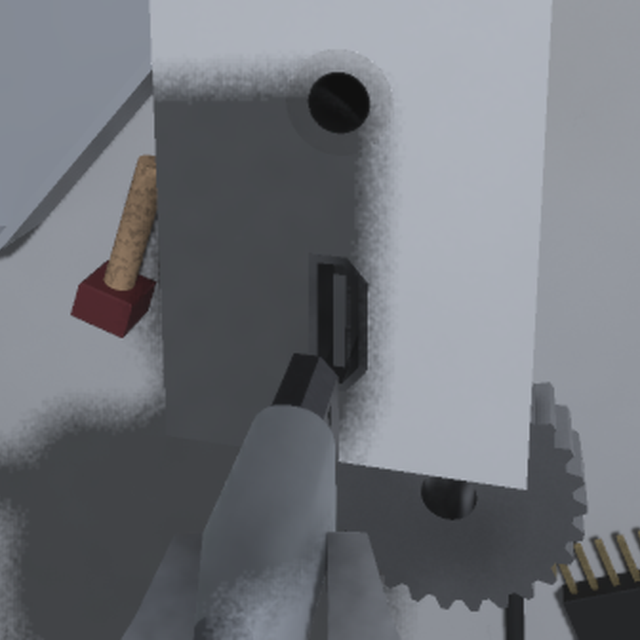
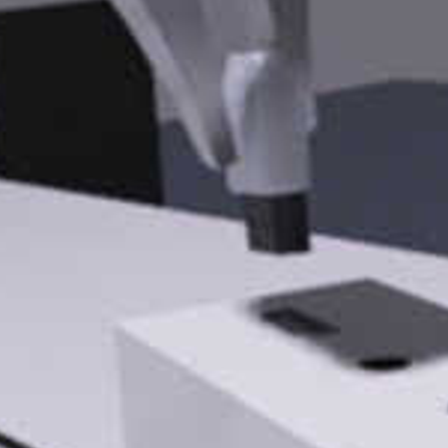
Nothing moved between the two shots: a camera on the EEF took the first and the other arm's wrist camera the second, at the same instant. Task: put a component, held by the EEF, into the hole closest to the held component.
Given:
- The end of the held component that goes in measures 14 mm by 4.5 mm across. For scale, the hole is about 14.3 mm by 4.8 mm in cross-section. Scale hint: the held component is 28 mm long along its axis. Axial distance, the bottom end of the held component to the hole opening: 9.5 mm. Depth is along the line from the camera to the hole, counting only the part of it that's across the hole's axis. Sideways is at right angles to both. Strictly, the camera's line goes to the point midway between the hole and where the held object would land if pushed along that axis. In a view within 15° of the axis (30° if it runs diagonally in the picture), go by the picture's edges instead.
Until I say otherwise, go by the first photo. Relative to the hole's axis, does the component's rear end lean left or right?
Right

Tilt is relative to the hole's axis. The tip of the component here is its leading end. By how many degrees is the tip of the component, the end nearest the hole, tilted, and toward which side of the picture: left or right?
2° to the left

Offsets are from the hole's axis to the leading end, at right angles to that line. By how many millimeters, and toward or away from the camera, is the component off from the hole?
4.7 mm away from the camera.

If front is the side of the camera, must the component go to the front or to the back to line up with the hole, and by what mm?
To the front, 4.7 mm.

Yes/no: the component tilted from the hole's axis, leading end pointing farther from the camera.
No

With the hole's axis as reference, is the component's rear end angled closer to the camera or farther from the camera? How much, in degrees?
Farther, 5°
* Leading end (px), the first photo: (317, 412)
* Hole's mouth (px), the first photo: (337, 324)
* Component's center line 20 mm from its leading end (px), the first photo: (261, 574)
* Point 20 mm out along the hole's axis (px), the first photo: (291, 428)
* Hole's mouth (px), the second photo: (295, 322)
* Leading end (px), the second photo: (276, 251)
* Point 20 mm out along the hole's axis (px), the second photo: (287, 184)
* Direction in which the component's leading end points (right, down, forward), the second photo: [0.12, 0.98, 0.15]
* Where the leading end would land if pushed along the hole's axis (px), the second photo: (280, 315)
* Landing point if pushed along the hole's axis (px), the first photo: (337, 365)

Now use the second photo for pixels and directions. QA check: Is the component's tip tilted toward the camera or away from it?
The tip is tilted 5° toward the camera.

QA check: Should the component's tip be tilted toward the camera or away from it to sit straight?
The tip should be tilted 5° away from the camera.
